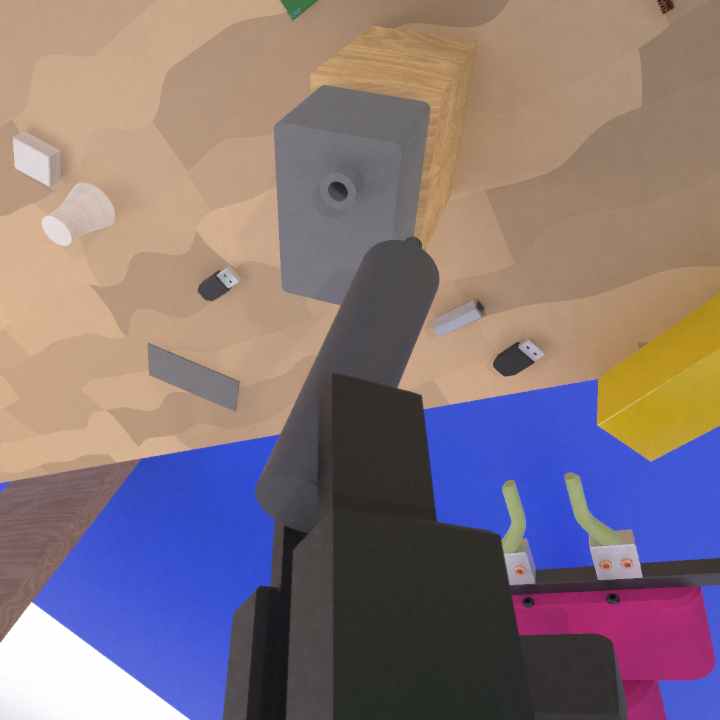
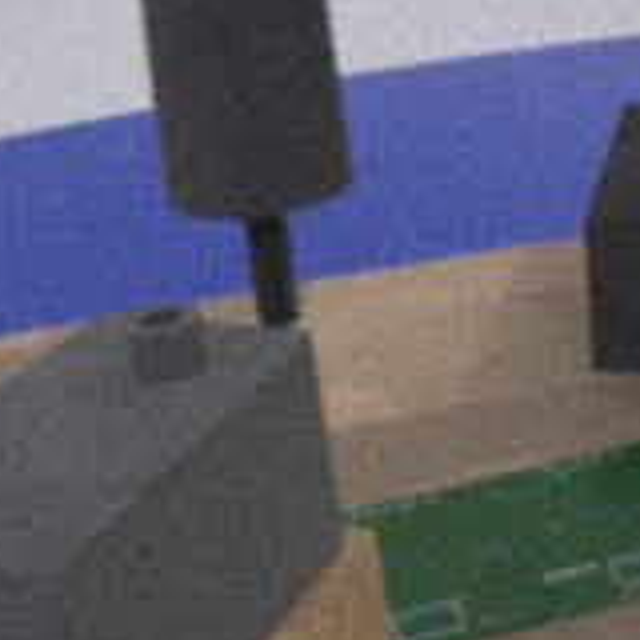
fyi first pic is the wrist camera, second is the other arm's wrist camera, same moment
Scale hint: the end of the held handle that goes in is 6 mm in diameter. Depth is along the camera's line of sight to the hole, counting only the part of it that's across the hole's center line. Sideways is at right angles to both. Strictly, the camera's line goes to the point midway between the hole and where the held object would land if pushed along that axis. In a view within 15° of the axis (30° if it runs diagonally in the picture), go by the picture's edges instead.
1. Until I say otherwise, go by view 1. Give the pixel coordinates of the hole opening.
(337, 191)
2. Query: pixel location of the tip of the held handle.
(413, 244)
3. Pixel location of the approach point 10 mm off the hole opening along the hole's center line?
(327, 205)
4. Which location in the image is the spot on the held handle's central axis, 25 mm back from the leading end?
(394, 288)
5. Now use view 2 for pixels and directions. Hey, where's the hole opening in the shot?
(159, 318)
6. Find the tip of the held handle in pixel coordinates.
(279, 320)
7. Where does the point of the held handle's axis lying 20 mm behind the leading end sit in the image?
(258, 175)
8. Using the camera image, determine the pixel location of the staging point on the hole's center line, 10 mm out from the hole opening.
(146, 257)
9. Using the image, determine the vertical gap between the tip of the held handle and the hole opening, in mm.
6
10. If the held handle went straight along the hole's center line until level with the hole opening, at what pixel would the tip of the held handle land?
(287, 363)
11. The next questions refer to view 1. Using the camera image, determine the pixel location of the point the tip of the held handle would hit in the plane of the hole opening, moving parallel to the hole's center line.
(418, 234)
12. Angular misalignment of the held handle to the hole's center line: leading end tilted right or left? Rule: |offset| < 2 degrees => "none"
none
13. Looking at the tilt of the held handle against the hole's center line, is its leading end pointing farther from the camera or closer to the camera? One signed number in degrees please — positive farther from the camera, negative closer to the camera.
1
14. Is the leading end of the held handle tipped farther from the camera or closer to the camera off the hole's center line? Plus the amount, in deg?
1 degree farther
